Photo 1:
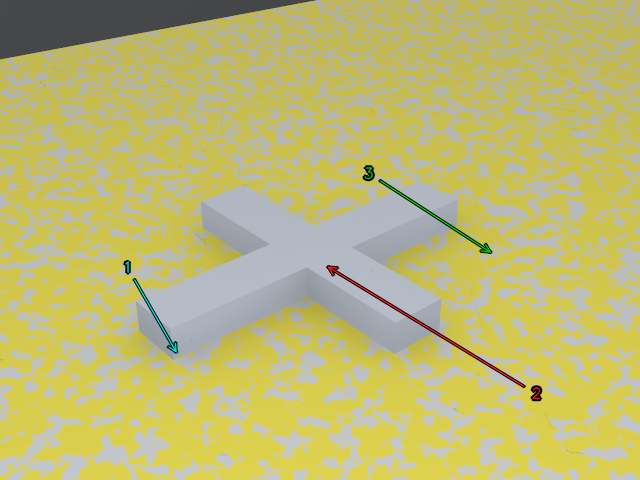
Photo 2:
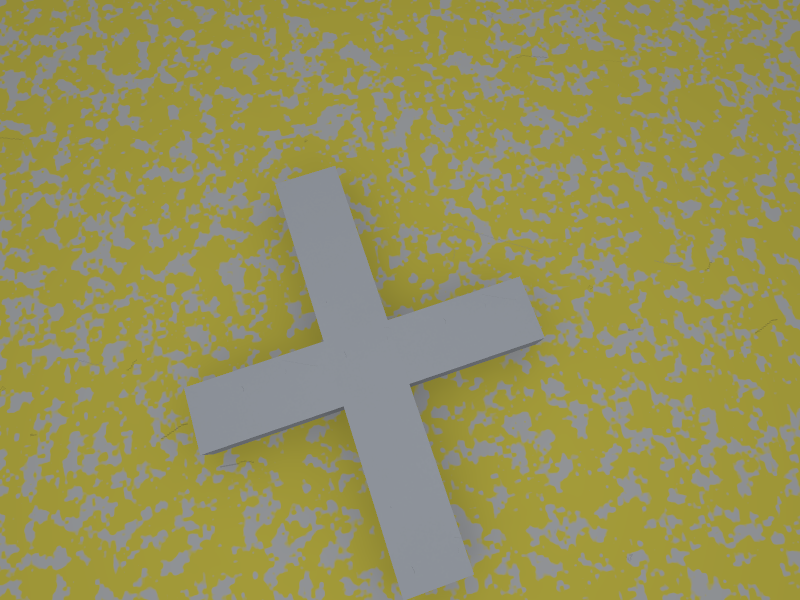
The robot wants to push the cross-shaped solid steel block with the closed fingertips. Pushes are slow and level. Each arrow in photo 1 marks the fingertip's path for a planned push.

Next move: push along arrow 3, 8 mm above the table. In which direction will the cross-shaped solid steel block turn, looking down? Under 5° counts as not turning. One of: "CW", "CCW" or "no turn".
CW

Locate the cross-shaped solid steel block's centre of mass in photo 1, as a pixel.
(310, 260)
